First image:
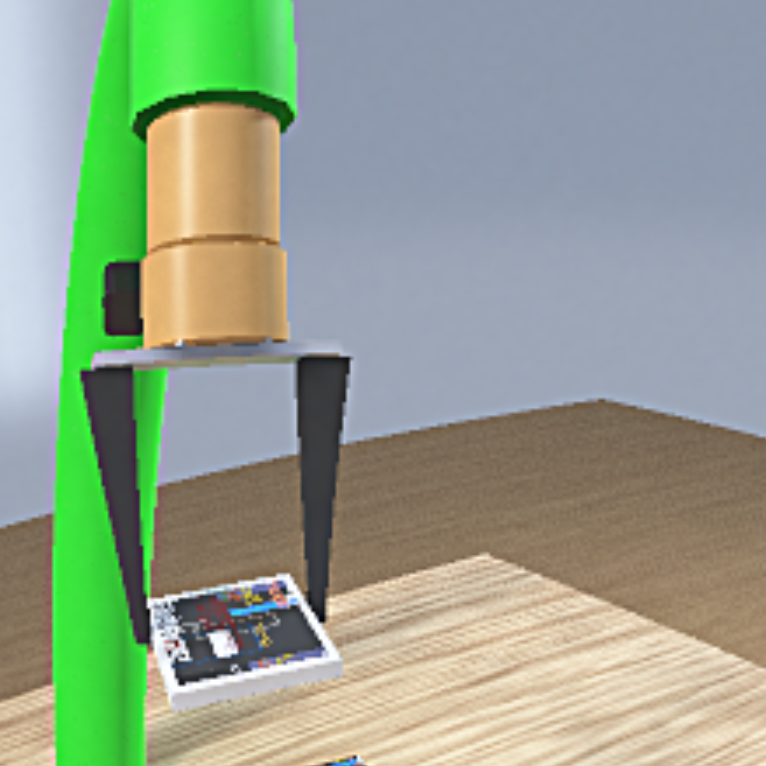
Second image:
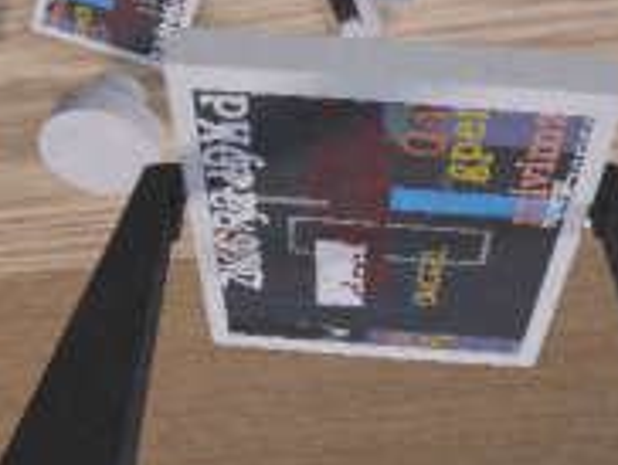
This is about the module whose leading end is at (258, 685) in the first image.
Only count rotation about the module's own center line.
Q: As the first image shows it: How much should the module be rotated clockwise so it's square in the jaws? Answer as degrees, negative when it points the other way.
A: 5

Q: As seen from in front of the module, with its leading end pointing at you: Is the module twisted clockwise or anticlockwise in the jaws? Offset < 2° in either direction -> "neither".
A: anticlockwise

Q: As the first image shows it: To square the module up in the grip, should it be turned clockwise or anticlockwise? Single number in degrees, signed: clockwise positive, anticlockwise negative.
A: 5
